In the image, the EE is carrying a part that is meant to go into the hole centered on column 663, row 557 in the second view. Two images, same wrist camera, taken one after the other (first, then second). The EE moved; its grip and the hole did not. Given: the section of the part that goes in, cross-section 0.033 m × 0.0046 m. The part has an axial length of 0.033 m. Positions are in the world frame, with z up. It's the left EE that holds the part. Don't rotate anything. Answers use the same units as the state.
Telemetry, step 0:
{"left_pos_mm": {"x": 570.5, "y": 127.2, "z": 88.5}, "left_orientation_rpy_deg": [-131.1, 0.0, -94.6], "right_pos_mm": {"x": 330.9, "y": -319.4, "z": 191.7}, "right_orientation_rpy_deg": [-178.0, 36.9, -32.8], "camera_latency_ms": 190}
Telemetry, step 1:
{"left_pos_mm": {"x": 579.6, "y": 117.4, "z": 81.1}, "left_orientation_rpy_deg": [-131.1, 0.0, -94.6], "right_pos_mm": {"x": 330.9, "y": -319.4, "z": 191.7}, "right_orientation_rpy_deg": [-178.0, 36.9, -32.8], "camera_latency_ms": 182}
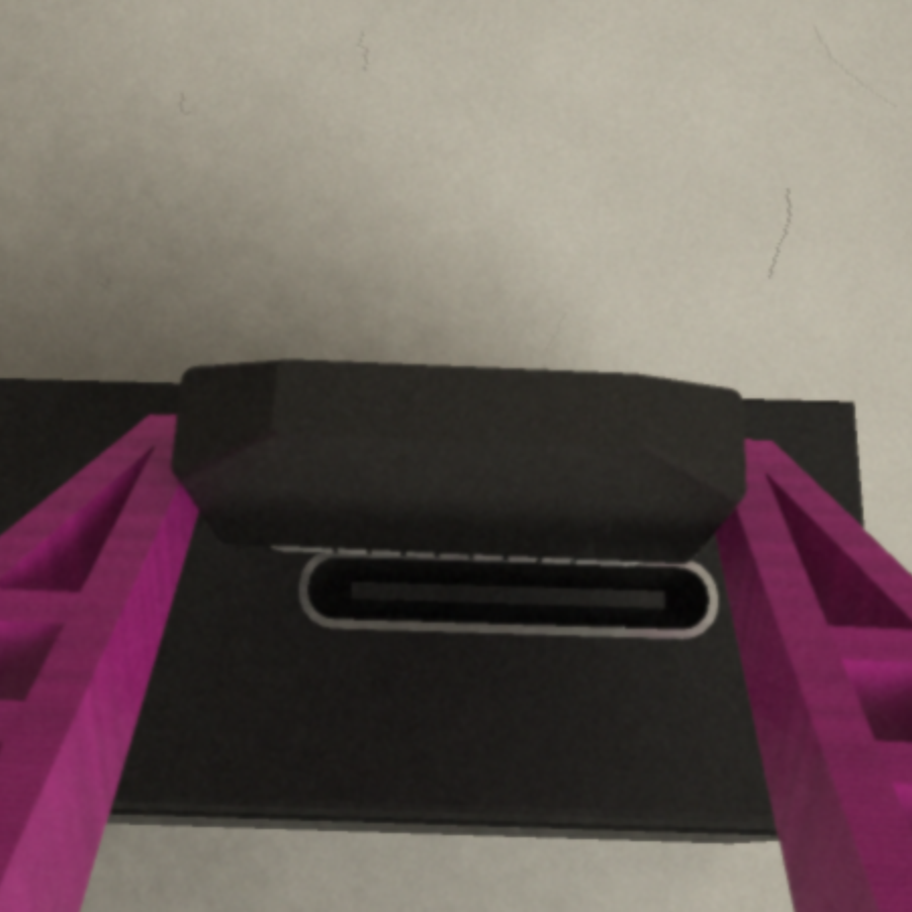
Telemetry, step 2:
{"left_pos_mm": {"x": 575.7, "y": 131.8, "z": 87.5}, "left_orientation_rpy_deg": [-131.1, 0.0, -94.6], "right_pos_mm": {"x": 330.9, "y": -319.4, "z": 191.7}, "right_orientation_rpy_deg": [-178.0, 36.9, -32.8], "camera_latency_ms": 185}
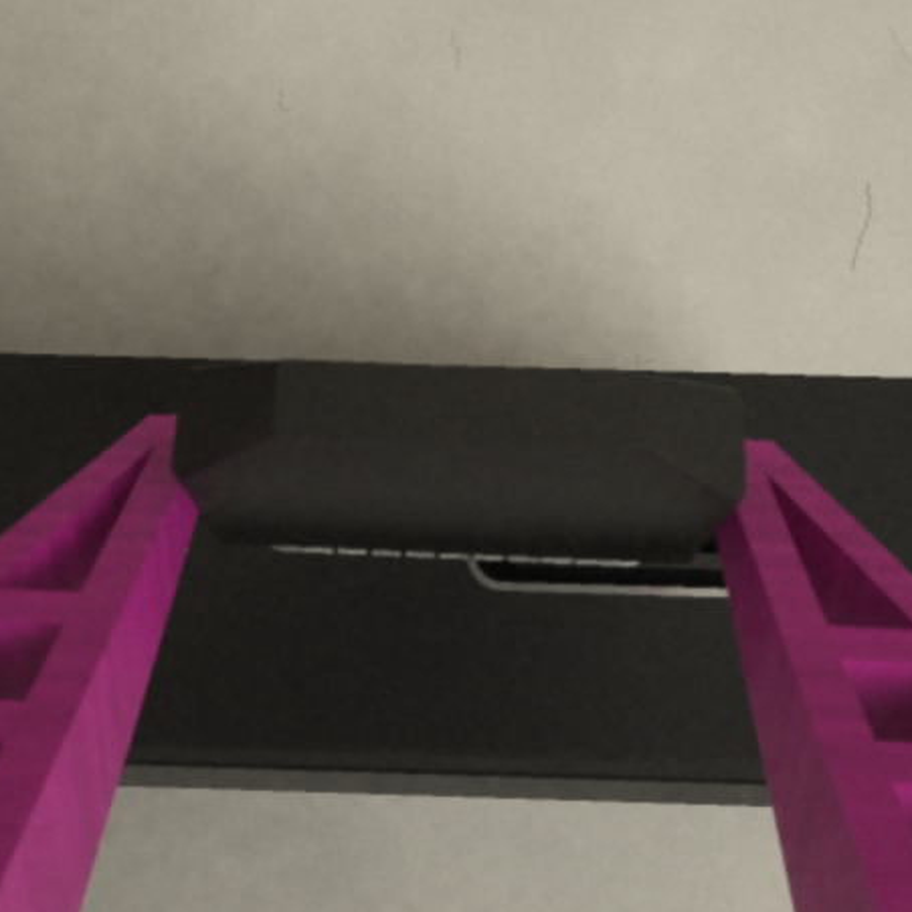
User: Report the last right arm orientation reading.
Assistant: [-178.0, 36.9, -32.8]
